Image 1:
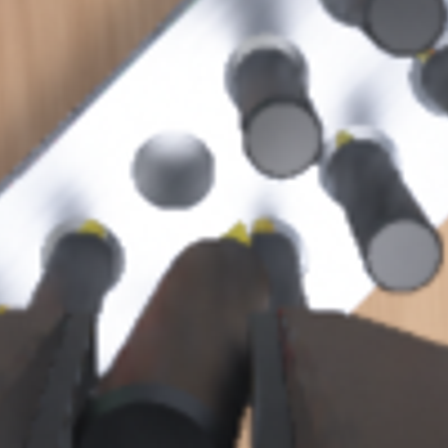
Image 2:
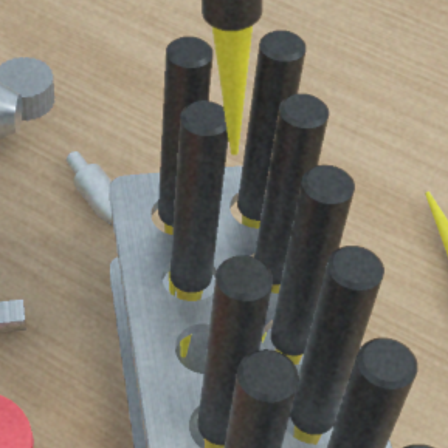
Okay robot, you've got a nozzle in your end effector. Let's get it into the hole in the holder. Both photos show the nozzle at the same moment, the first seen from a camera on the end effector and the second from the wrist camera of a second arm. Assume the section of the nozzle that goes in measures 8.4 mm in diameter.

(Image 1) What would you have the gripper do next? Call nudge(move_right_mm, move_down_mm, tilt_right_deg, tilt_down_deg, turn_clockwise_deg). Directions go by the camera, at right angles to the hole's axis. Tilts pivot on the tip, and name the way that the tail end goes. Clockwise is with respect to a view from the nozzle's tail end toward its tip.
nudge(-10.4, 4.6, 4, 4, 0)
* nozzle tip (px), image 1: (239, 226)
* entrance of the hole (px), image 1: (173, 170)
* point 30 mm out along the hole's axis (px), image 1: (168, 208)
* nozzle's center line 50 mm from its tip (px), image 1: (208, 308)
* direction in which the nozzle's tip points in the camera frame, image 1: [0.10, 0.08, 0.99]
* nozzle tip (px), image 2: (234, 152)
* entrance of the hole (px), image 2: (204, 348)
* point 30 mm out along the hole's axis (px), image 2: (213, 277)
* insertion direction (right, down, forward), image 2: [-0.03, 0.63, 0.77]
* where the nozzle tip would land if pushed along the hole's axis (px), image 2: (213, 313)
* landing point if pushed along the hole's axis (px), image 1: (233, 145)

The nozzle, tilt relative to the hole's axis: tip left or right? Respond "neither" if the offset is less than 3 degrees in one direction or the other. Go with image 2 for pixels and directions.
right

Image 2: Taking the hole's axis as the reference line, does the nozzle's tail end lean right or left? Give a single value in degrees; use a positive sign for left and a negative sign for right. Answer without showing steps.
+6
